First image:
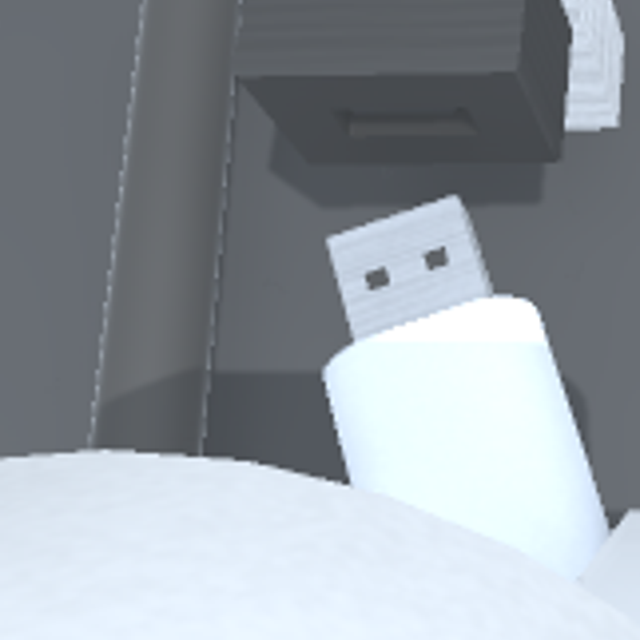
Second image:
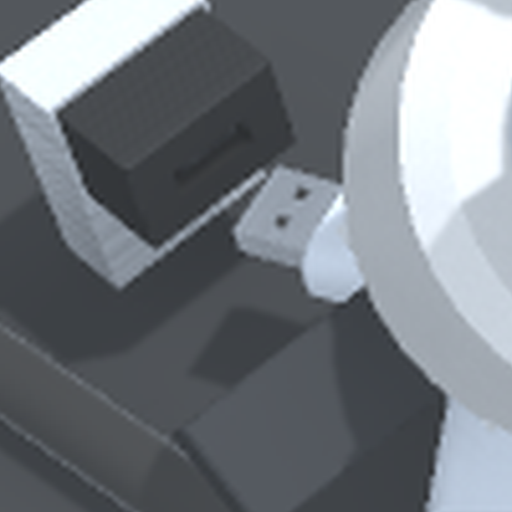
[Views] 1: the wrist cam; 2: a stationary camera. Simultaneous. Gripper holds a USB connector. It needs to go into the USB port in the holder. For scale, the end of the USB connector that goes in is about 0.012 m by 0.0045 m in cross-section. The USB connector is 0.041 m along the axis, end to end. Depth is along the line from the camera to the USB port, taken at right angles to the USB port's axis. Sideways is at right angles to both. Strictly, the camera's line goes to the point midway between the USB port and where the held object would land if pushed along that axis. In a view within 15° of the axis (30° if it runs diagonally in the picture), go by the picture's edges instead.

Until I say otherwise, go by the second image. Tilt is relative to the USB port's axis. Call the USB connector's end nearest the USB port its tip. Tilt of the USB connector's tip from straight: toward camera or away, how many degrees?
Toward, 8°

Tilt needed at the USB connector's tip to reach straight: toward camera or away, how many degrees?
Away, 8°

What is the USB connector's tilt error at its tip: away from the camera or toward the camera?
The tip is off by 8° toward the camera.

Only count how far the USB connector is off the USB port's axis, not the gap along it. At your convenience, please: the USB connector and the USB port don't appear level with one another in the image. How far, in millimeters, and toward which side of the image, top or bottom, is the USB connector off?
Toward the bottom, 1.6 mm

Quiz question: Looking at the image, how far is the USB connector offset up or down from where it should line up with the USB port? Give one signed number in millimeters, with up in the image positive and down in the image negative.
-1.6 mm

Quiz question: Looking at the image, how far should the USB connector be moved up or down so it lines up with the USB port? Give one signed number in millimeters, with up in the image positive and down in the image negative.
+1.6 mm

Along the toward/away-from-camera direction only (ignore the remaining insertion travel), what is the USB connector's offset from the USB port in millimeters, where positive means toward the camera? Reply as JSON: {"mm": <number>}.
{"mm": -2.7}

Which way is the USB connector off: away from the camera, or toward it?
away

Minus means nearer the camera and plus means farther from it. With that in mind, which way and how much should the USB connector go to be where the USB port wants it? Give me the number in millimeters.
-2.7 mm

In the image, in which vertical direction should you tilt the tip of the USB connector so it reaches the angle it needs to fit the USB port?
Up
